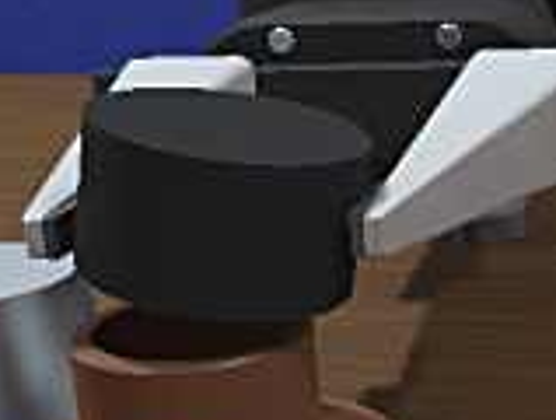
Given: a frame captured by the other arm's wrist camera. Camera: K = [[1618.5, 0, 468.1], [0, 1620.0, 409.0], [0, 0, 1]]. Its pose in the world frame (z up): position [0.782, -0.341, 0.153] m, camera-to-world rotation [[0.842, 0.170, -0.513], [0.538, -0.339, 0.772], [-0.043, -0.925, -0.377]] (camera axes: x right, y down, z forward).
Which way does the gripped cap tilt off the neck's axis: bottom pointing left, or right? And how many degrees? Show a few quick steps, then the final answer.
Bottom at (215, 273)
20 mm back along its center line: (228, 131)
If it were straight, that would be at (200, 129)
The difference has a component of 28.1 px right
At about 7.56 px/mm, that's 28.1 / 7.56 = 3.7 mm
Its top leans asin(3.7 / 20) = 11° that way, so its bottom points left
So: Left, 11 degrees

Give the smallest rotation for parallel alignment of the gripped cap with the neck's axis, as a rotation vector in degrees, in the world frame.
[5, -10, 0]

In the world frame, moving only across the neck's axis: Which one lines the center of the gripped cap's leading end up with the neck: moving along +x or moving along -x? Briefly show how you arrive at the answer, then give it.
Move right ≈ -4.1 mm, along [0.73, 0.68, 0.00]
Move farther from the camera ≈ -1.8 mm, along [-0.68, 0.73, 0.00]
x: -4.1 × 0.73 + -1.8 × -0.68 = -1.8 mm
So: -x

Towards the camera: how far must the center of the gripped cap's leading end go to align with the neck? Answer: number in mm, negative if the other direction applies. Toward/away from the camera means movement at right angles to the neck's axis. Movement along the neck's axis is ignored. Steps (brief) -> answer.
Bottom at (215, 273), neck at (191, 326)
Gap along the axis ≈ 6.7 mm
Pushed straight on, it lands at (220, 319)
Its miss has a component of 4.0 px farther from the camera
Scale that way ≈ 2.28 px/mm
Offset = 4.0 / 2.28 = 1.8 mm
So: 1.8

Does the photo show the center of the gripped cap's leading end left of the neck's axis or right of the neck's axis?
Right

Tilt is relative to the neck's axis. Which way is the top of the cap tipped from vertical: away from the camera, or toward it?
toward

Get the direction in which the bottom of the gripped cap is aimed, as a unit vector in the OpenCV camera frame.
[-0.15, 0.91, 0.39]
